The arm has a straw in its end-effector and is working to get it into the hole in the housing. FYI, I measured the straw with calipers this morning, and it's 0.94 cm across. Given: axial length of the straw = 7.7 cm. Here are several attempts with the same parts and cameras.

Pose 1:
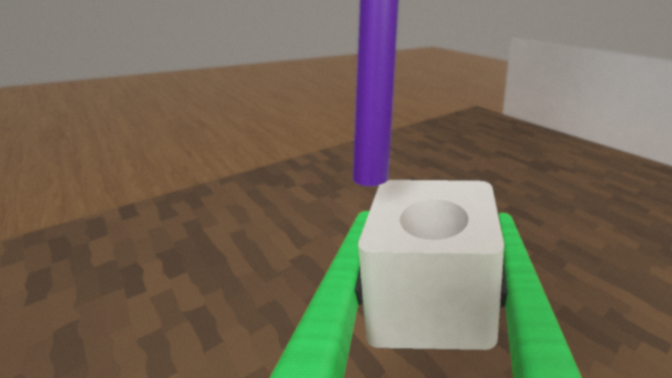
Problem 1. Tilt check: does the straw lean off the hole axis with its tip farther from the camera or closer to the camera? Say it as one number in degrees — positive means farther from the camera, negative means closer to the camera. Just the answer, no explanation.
-6
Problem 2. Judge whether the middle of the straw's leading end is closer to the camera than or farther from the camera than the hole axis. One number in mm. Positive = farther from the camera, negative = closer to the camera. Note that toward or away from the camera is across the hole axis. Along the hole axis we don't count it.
2.8
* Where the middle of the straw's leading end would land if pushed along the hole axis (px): (373, 216)

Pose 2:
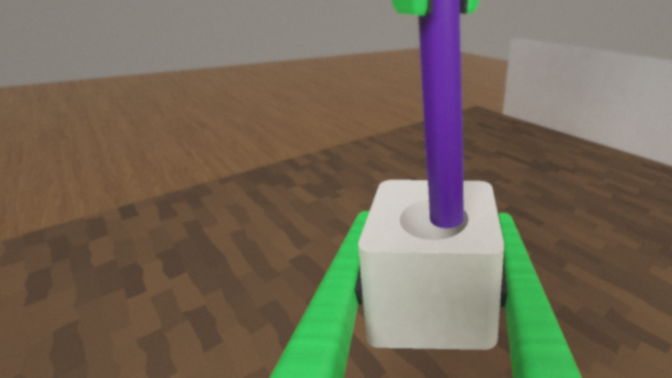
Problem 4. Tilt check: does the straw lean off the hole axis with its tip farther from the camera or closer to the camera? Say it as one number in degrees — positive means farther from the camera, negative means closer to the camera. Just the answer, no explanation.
0
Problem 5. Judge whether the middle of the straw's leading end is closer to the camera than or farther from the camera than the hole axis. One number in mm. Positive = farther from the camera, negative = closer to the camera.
-3.4
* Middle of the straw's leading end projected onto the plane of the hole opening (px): (446, 225)

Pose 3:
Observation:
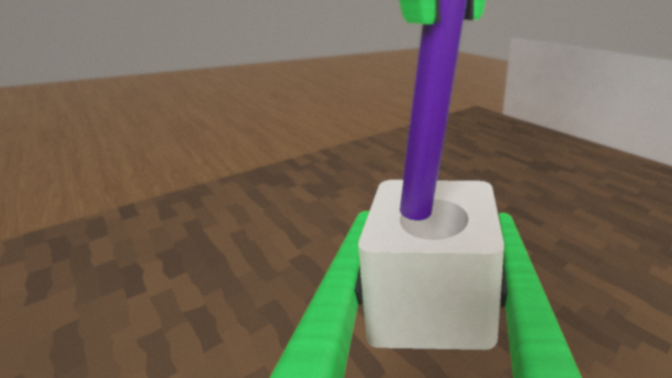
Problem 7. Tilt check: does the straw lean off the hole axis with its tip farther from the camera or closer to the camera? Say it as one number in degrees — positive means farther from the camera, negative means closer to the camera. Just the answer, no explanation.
3
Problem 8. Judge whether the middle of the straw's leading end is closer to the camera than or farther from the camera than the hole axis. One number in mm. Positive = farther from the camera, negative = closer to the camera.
2.7
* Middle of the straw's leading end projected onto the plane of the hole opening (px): (415, 212)

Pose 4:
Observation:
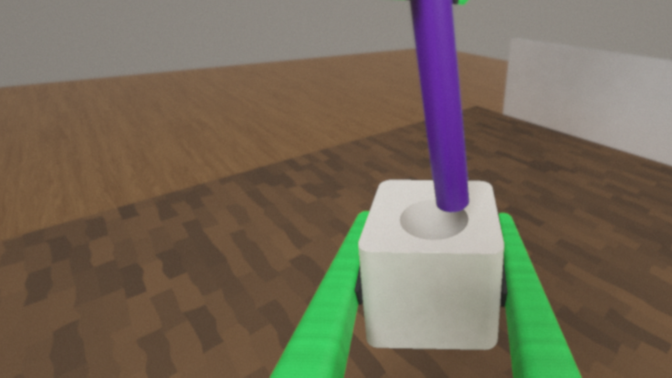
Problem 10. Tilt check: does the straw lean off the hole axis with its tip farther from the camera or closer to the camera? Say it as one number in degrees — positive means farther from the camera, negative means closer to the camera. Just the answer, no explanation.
3
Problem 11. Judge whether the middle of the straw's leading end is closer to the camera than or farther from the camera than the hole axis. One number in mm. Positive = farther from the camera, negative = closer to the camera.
0.3
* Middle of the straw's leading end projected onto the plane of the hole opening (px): (452, 217)

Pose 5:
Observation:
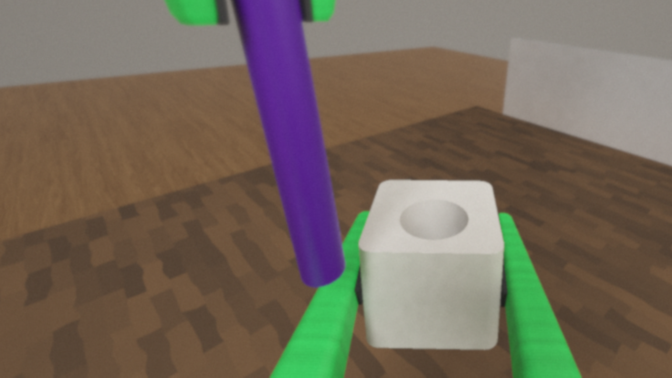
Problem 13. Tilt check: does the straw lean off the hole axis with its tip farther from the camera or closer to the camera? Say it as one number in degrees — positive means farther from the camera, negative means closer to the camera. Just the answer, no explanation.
6
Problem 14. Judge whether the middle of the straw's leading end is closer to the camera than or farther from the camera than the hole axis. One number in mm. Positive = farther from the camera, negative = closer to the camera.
-18.4
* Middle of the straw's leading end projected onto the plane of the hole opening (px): (324, 278)

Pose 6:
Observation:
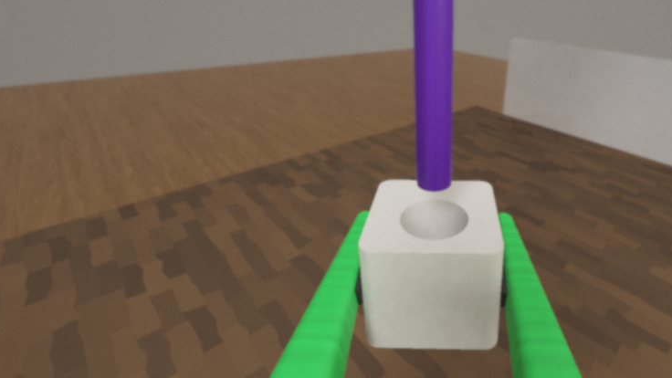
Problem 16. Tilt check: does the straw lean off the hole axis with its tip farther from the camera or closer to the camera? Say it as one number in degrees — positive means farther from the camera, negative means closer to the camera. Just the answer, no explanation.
0
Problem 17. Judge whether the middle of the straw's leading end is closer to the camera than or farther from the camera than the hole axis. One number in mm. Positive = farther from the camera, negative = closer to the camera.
0.0
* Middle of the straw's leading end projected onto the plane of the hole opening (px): (434, 217)

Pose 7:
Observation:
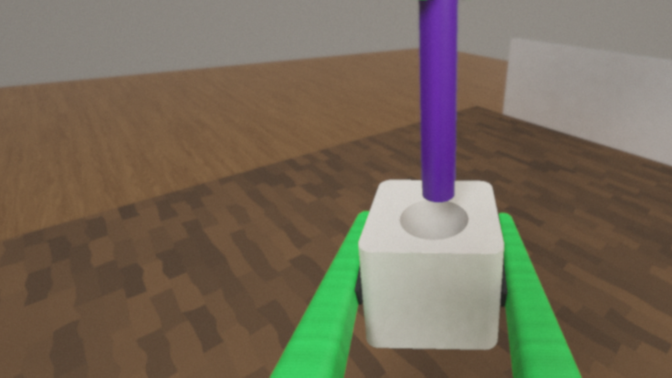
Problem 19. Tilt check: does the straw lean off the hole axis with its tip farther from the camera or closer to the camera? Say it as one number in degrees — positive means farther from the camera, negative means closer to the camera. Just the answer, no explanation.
0
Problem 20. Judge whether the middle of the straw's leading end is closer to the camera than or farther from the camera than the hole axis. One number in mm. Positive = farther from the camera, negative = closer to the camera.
3.0
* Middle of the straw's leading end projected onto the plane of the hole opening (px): (438, 211)
